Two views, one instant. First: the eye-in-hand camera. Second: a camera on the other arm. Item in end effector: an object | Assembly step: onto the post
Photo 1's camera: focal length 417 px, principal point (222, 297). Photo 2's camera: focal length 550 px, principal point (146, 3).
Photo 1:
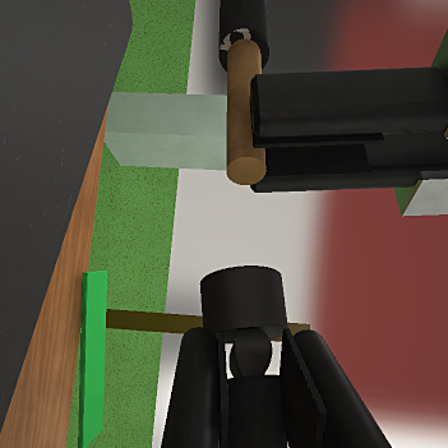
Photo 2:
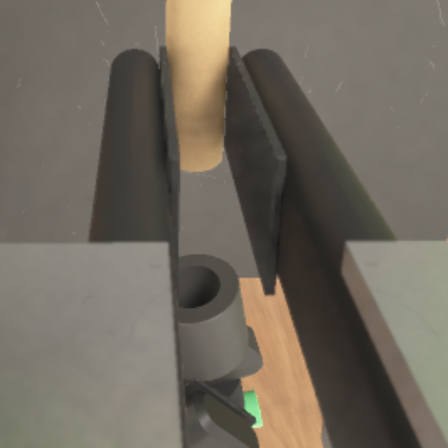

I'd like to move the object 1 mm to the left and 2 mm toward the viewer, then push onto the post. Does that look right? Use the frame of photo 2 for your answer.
No. Swing the object's tail end 11.1° to the left and 3.8° away from the viewer, pivoting on its leading end. Then make that move, and slide it straight on.
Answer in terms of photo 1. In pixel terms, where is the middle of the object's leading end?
(240, 279)
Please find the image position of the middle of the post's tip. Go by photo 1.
(246, 171)
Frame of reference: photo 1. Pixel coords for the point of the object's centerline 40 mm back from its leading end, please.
(255, 428)
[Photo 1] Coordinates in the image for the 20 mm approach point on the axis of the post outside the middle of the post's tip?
(246, 222)
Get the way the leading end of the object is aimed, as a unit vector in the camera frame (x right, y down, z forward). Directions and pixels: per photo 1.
[-0.08, -0.96, 0.28]
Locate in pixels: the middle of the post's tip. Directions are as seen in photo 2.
(192, 153)
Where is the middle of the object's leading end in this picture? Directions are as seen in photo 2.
(192, 286)
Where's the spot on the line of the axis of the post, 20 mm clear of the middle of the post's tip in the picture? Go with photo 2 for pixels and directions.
(190, 228)
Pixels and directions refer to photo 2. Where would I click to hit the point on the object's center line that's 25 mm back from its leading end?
(208, 367)
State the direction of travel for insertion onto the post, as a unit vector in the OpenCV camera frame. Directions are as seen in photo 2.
[0.00, -0.95, -0.32]
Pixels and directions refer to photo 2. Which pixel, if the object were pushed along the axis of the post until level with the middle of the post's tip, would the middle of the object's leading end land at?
(197, 148)
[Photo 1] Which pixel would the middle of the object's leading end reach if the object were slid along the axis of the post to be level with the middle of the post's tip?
(239, 174)
